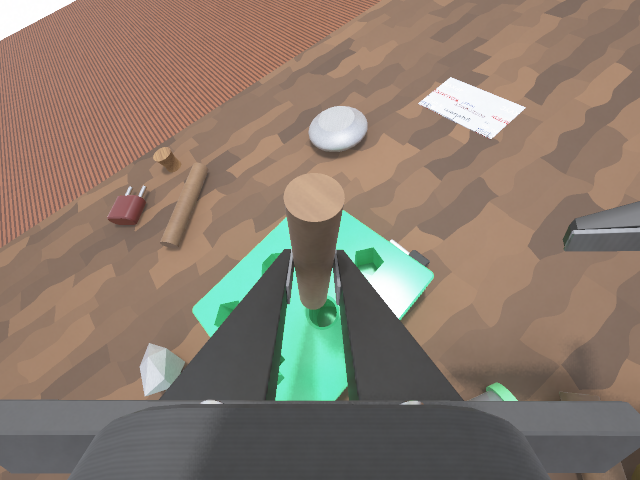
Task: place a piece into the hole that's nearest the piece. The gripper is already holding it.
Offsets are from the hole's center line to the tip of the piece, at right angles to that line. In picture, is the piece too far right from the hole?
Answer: No
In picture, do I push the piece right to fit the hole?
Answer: Yes
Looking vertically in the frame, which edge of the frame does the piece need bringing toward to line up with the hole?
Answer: The bottom edge
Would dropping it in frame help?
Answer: Yes
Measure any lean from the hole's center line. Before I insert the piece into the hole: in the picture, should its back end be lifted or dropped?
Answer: Dropped
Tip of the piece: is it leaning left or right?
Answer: Left.
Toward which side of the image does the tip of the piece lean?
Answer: Left
